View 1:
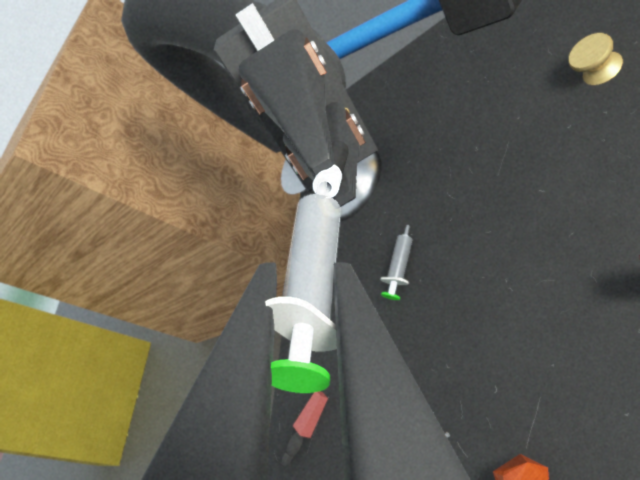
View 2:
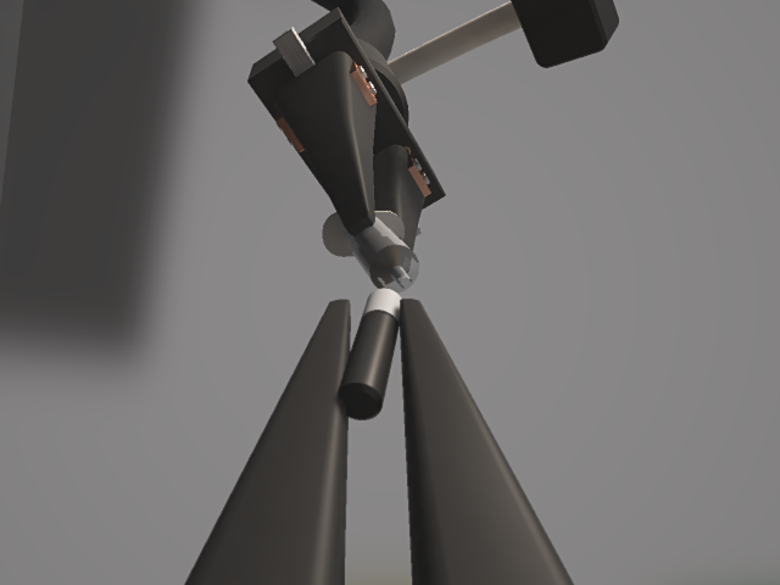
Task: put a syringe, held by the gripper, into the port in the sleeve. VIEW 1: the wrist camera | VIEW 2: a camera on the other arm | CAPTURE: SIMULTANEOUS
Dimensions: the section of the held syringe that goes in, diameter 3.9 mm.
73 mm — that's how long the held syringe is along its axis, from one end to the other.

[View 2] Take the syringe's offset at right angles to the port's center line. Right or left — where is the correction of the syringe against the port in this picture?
Left

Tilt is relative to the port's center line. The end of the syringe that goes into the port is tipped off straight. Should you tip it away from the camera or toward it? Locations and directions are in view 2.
away

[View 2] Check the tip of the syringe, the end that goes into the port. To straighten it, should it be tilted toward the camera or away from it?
Away from it

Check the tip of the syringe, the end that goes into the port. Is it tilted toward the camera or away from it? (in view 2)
Toward the camera

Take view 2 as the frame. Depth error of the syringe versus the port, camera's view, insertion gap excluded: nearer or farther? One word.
nearer

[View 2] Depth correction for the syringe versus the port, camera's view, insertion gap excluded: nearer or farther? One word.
farther

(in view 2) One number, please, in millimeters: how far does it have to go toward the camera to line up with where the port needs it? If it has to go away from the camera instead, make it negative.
-3.5 mm

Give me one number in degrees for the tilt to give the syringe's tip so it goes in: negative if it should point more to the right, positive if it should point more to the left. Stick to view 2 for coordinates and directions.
+18.4°
